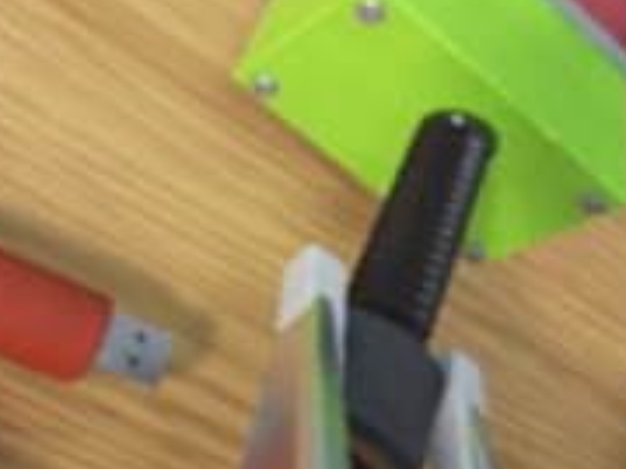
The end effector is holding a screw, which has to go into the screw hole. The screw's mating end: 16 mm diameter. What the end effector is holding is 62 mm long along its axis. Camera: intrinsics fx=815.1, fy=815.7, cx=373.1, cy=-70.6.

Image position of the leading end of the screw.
(453, 140)

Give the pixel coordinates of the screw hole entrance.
(457, 138)

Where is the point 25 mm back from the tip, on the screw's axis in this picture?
(413, 244)

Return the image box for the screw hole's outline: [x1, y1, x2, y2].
[415, 108, 499, 167]

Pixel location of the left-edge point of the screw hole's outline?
(415, 128)

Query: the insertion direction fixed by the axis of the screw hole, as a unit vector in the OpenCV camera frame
[0.23, -0.56, 0.80]

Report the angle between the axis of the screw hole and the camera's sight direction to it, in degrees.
49

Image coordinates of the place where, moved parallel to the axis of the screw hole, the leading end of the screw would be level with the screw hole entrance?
(455, 132)

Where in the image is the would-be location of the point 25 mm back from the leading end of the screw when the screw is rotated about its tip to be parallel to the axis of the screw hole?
(431, 250)

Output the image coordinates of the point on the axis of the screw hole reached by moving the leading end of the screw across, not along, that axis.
(455, 146)

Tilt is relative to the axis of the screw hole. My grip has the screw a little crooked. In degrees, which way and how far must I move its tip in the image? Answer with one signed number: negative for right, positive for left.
7°

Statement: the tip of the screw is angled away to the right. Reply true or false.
true

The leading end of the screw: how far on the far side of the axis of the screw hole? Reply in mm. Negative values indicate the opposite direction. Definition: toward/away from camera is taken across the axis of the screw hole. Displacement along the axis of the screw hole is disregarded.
-2

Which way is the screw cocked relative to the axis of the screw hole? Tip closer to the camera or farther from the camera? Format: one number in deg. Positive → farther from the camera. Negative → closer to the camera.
0
